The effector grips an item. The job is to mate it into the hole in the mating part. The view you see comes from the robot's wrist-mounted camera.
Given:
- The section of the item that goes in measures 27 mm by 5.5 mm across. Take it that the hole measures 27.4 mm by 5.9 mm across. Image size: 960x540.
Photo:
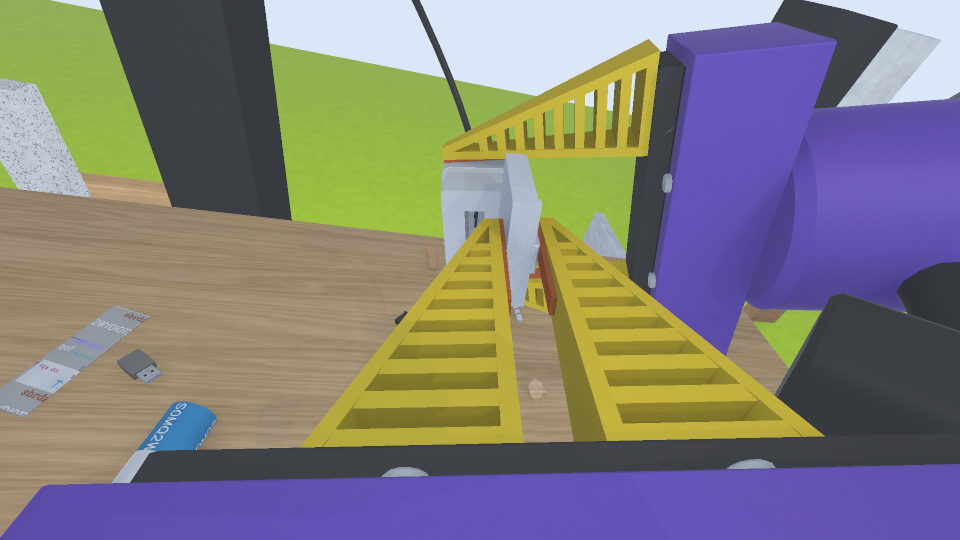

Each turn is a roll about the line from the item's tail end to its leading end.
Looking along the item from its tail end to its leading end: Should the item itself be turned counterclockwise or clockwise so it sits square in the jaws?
counterclockwise

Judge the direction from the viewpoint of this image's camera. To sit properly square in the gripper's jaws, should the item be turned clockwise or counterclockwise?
counterclockwise

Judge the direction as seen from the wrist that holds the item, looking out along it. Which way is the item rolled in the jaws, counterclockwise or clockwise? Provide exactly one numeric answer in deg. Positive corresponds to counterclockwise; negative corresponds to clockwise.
-4

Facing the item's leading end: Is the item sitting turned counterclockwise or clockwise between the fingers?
counterclockwise
